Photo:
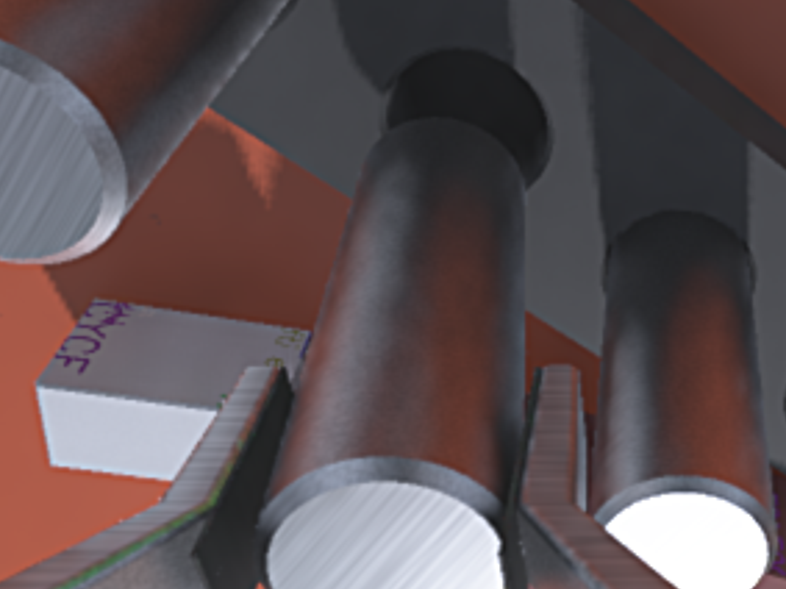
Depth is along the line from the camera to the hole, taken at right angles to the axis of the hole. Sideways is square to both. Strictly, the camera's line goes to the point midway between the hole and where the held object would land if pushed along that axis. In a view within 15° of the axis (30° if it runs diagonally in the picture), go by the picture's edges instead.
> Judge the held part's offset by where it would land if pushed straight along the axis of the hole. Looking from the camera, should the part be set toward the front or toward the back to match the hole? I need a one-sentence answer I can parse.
It should be set toward the front.
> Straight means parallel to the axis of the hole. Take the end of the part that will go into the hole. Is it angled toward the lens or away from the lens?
Away from the lens
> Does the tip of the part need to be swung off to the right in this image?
Yes.
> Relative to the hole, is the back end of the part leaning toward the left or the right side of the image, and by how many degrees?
Toward the right side, 4 degrees
